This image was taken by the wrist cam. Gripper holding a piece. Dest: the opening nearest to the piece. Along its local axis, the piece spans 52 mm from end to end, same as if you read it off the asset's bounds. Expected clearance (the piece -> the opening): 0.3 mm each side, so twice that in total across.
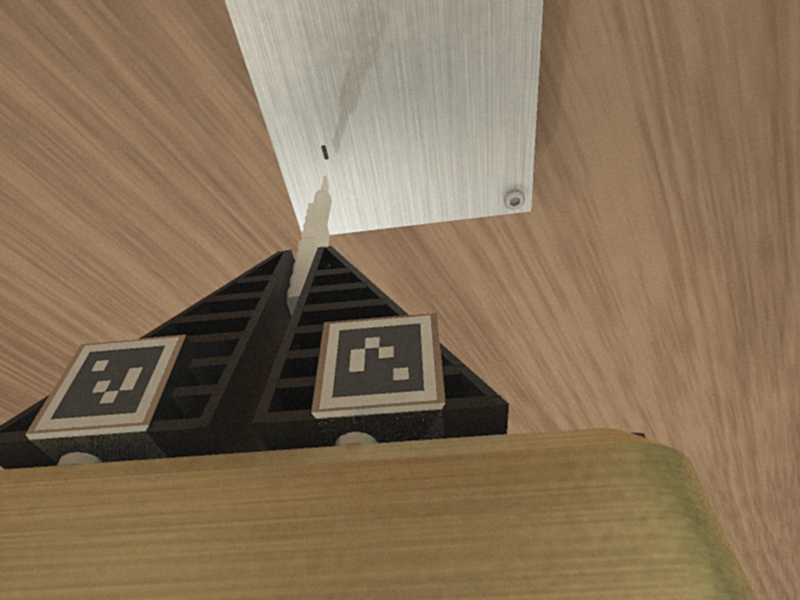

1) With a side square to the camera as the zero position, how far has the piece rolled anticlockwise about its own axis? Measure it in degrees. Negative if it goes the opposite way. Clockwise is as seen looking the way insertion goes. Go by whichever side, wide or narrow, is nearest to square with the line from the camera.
21

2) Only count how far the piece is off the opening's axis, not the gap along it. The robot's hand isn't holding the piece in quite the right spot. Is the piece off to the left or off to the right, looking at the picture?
It's off to the right.

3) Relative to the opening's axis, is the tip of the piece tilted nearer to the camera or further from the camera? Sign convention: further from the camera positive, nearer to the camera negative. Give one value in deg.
0

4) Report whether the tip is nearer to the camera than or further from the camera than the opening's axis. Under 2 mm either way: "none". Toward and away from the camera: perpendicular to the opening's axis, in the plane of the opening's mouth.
further
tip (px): [326, 181]
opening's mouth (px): [324, 152]
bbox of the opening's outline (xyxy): [321, 144, 328, 159]
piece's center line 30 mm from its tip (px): [314, 246]
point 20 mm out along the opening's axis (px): [317, 189]
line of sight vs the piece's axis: 31 deg
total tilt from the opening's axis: 0 deg
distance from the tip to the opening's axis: 6.1 mm
